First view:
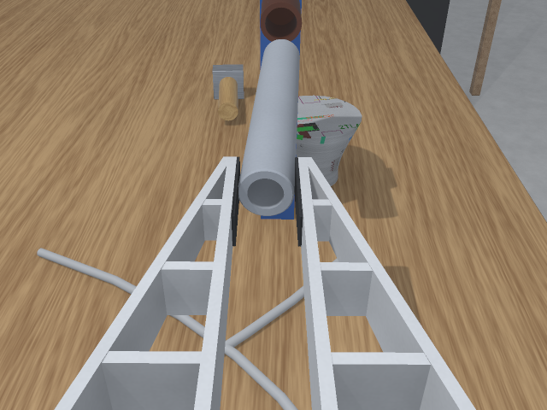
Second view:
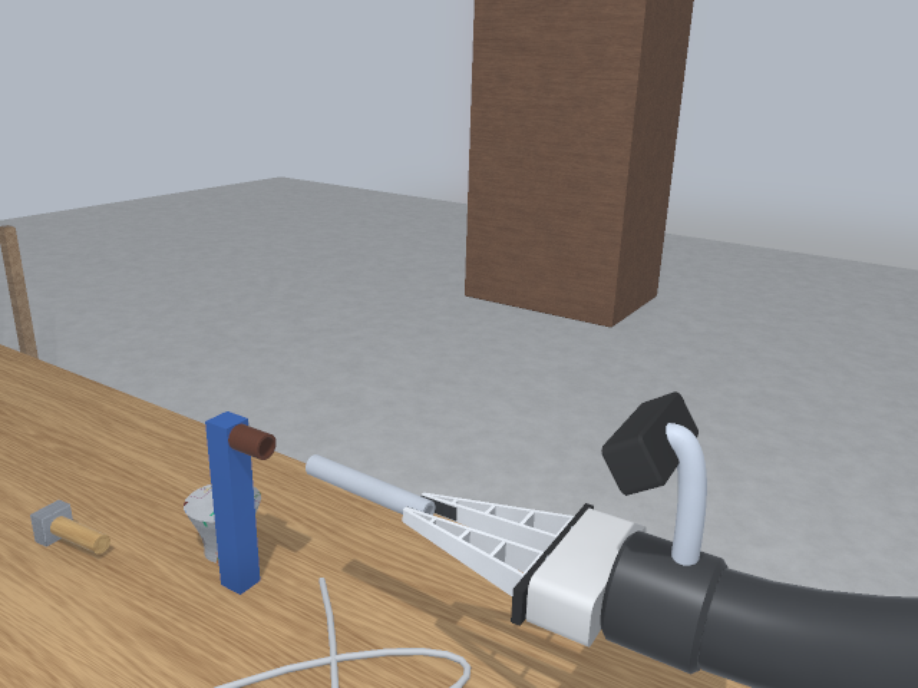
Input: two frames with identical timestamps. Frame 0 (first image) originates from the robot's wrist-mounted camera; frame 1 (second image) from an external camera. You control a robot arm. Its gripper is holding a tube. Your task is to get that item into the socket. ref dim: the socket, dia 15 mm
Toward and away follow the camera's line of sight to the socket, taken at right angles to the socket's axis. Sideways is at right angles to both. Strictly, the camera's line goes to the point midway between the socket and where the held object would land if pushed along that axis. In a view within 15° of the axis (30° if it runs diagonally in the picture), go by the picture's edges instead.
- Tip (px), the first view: [281, 57]
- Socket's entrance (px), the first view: [281, 23]
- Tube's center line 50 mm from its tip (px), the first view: [275, 110]
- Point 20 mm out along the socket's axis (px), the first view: [281, 37]
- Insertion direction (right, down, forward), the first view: [0.01, -0.55, 0.83]
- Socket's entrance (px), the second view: [266, 447]
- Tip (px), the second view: [313, 464]
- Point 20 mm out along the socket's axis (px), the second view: [287, 454]
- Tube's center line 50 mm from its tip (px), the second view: [368, 487]
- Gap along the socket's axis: 44.4 mm
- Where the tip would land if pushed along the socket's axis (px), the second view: [266, 447]
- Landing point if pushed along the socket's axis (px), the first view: [281, 23]

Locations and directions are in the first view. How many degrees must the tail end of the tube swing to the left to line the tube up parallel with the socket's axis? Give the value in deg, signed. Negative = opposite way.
-3

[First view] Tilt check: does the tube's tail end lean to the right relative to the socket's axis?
No

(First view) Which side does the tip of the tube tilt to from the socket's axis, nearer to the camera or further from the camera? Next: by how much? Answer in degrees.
0°
